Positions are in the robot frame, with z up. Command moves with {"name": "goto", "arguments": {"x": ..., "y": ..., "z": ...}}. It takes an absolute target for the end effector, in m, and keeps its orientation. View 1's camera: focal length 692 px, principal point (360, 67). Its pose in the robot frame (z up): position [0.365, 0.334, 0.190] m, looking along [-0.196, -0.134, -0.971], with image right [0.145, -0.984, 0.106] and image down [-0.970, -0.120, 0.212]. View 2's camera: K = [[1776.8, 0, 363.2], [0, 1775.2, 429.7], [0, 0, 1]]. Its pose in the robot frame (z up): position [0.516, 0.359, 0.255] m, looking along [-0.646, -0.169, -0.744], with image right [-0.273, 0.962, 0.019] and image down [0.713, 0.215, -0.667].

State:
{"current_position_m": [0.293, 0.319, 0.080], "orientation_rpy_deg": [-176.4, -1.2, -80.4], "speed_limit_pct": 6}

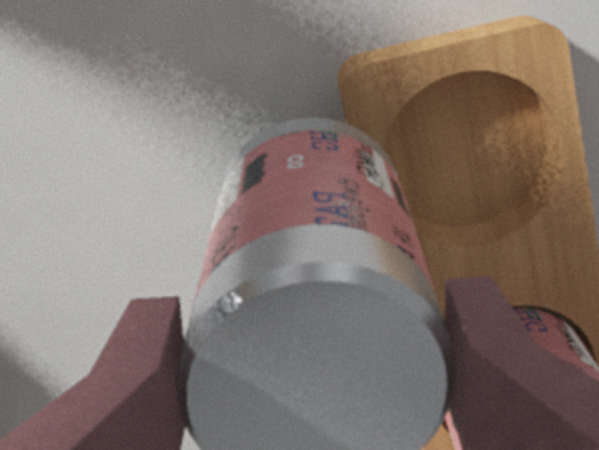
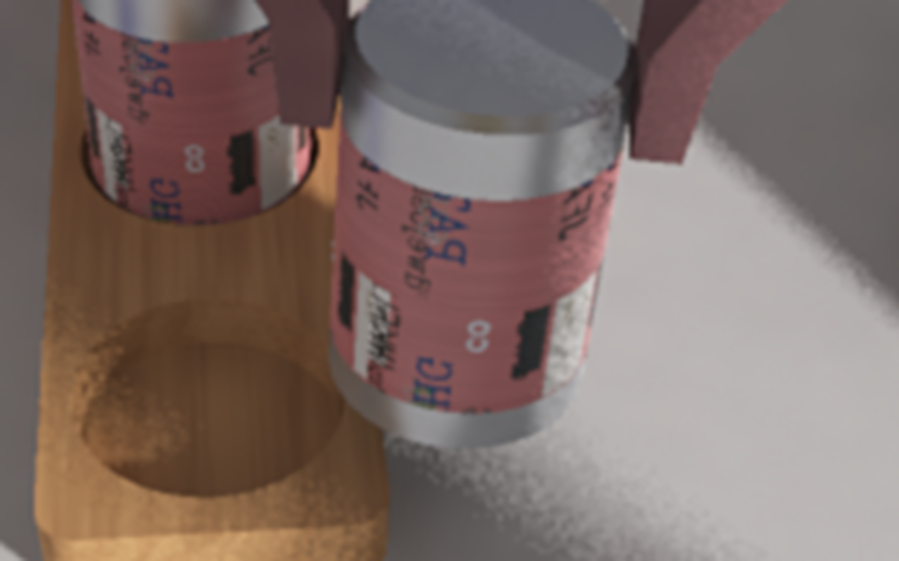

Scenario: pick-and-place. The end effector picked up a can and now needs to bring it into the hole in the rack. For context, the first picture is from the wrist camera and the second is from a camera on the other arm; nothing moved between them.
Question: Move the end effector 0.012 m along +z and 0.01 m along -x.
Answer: {"name": "goto", "arguments": {"x": 0.283, "y": 0.319, "z": 0.092}}
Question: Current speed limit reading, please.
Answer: 6%
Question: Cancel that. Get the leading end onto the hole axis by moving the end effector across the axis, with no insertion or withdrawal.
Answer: {"name": "goto", "arguments": {"x": 0.305, "y": 0.276, "z": 0.080}}
